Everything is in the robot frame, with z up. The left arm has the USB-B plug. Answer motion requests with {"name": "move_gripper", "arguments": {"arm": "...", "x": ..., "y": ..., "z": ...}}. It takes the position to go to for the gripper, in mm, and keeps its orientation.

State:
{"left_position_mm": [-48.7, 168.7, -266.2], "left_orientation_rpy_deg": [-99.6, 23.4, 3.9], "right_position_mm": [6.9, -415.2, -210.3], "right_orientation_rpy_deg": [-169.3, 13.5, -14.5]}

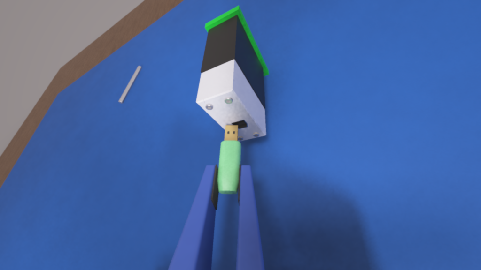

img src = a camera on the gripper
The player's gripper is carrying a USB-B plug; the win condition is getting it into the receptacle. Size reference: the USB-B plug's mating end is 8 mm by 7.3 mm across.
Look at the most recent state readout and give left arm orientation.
[-99.6, 23.4, 3.9]

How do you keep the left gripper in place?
{"name": "move_gripper", "arguments": {"arm": "left", "x": -48.7, "y": 168.7, "z": -266.2}}
